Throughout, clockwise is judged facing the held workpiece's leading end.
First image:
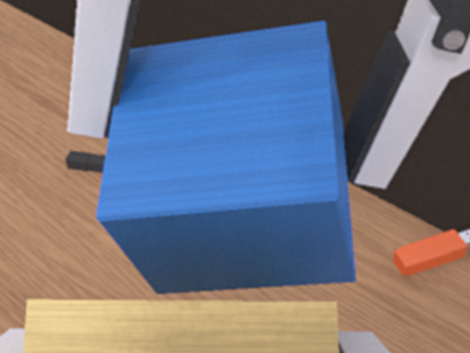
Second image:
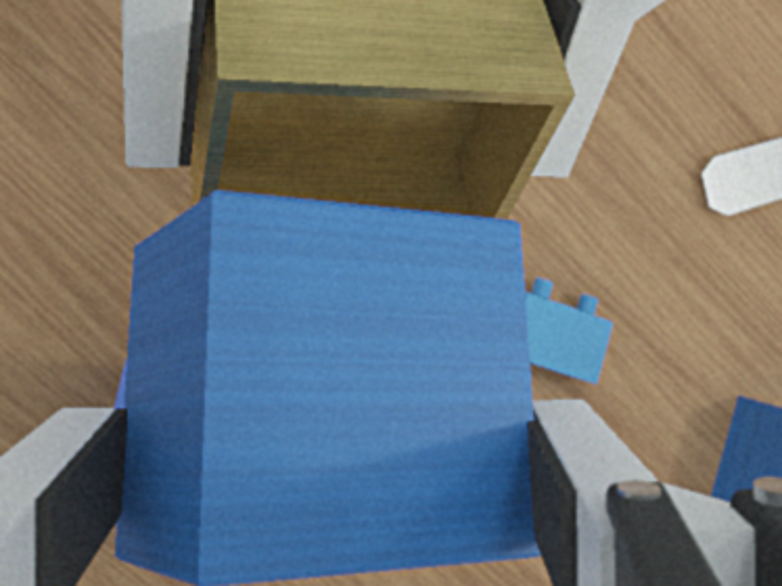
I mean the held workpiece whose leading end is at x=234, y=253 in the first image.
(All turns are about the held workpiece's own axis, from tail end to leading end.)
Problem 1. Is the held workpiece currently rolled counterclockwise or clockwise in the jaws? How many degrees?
counterclockwise, 28°
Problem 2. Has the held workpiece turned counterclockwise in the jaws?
yes
